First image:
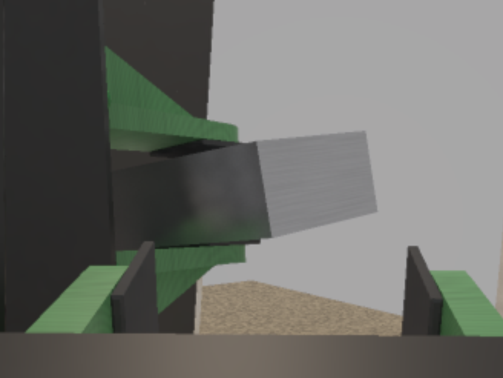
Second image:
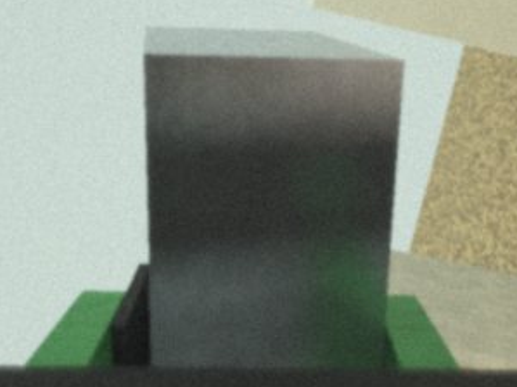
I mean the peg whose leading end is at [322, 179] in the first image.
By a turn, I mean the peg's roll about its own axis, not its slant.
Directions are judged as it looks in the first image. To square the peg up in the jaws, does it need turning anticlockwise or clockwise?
Clockwise
